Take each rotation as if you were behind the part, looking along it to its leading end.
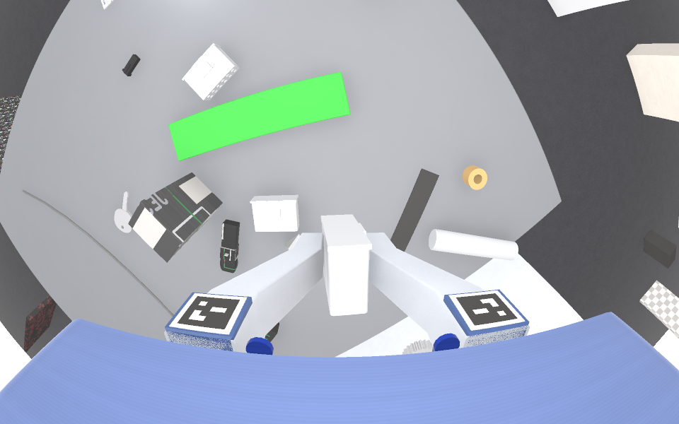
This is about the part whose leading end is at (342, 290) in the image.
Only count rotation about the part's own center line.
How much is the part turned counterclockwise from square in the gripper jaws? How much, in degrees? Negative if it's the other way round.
6
